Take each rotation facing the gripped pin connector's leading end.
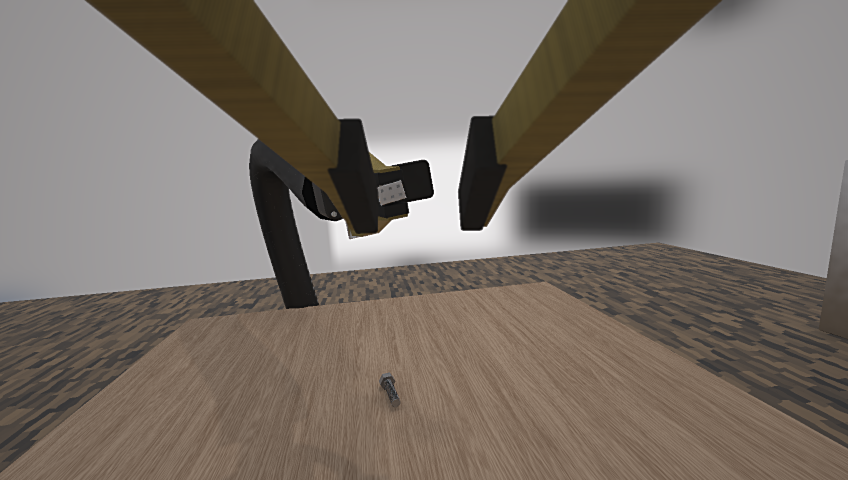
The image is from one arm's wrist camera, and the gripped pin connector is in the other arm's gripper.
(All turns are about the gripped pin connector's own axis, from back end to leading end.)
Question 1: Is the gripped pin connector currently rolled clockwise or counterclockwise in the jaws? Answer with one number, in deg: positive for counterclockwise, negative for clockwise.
+7
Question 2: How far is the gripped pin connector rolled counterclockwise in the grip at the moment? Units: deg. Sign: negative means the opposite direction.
+7
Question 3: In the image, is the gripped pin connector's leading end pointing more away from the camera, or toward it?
Toward
